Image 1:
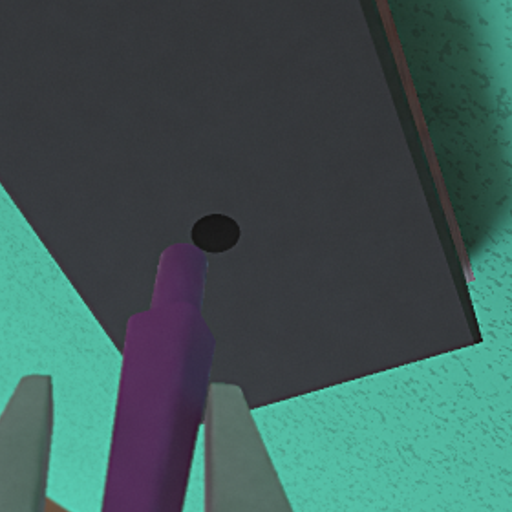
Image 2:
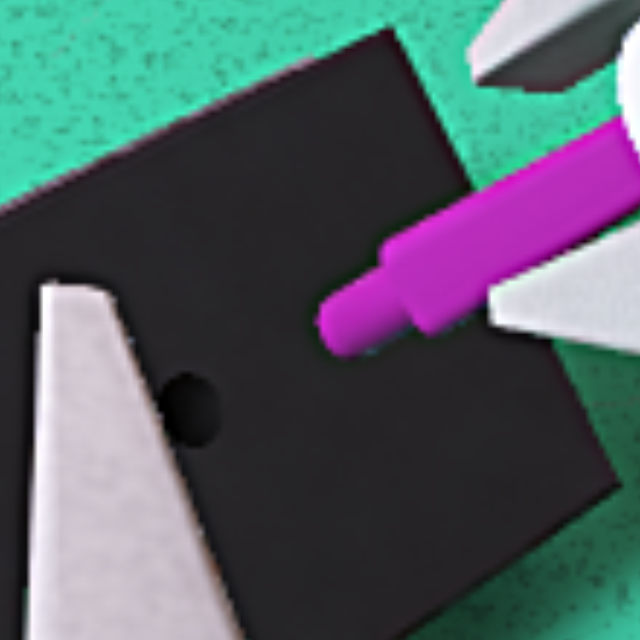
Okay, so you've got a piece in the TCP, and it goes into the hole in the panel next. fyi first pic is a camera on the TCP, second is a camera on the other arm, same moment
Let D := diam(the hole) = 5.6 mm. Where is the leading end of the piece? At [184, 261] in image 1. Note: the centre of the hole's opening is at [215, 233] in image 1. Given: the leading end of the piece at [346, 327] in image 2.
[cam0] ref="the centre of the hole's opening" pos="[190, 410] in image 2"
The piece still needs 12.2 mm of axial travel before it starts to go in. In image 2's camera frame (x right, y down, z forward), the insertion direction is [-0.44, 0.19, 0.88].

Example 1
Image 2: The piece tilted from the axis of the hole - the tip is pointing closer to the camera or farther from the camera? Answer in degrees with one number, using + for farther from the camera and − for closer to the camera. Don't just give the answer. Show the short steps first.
If it were straight, the piece would be seen about 36° from end-on
It's seen about 39° from end-on
Its rear end leans 39 - 36 = 3° farther from the camera, so its tip points closer to the camera
Answer: -3
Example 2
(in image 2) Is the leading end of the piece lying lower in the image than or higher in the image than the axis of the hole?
Higher
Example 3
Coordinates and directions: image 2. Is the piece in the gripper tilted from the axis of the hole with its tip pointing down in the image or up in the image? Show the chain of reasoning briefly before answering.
Tip at [346, 327]
30 mm back along its center line: [612, 172]
If it were straight, that would be at [619, 222]
The difference has a component of 49.7 px up in the image
At about 16.51 px/mm, that's 49.7 / 16.51 = 3.0 mm
Its rear end leans asin(3.0 / 30) = 6° that way, so its tip points down in the image
Answer: Down
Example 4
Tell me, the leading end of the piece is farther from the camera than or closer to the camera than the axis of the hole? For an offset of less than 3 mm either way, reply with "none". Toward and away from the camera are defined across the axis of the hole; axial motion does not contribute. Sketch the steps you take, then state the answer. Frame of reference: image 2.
Image 2: tip at [346, 327], hole at [190, 410]
Image 1: tip at [184, 261], hole at [215, 233]
Let g be the gap along the axis, d the offset away from image 2's camera, and s the offset downward in image 2
s ≈ -1.7 mm
In image 2 it looks 12.4 mm out along the axis: 0.53 g + 0.85 d + 0.01 s = 12.4
In image 1 it looks 2.6 mm out along the axis: 0.62 g - 0.76 d - 0.19 s = 2.6
Solving: g = 12.2 mm, d = 7.0 mm
Answer: Farther
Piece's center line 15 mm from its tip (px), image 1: [166, 365]
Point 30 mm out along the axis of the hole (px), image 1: [221, 433]
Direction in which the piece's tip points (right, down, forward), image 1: [0.14, -0.74, 0.65]
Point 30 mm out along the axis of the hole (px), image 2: [428, 323]
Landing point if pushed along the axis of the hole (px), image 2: [256, 361]
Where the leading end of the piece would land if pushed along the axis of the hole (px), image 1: [184, 189]
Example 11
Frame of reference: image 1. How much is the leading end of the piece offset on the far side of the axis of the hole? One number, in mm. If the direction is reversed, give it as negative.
-6.3
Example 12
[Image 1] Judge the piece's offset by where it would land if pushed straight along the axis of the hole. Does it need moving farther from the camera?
Yes.
